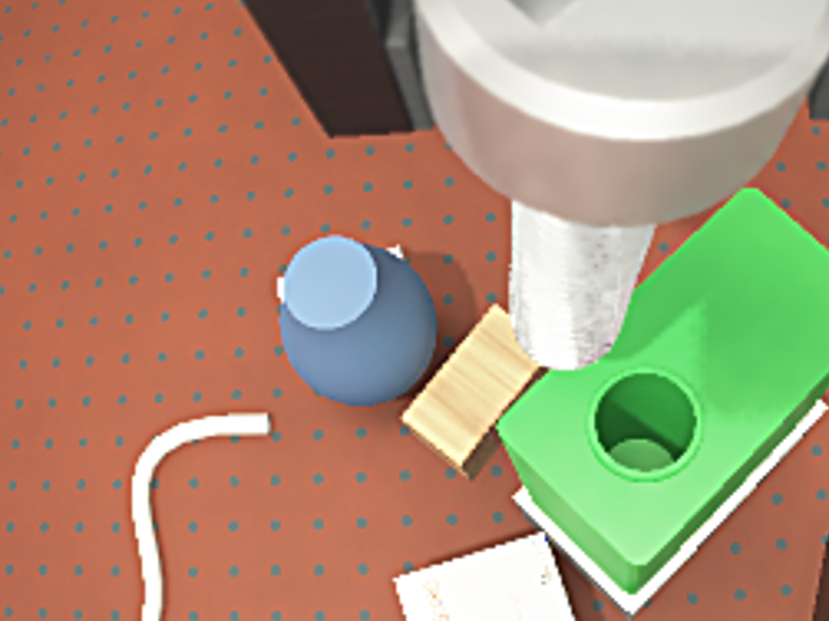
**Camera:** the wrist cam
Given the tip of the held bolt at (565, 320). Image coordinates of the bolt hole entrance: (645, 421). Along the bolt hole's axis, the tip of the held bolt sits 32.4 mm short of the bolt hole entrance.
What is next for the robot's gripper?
Swing the held bolt's top 5° to the left and 2° further from the camera, pivoting on its leading end. Shift the held bolt 15.3 mm to the right and 11.1 mm nearer to the camera. Then push it straight in.
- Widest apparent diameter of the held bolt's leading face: 100 px
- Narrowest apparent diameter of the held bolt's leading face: 95 px
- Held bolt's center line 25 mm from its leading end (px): (572, 273)
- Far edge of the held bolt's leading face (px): (565, 272)
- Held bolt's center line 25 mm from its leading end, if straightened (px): (558, 267)
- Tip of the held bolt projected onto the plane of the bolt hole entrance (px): (571, 371)
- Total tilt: 6°
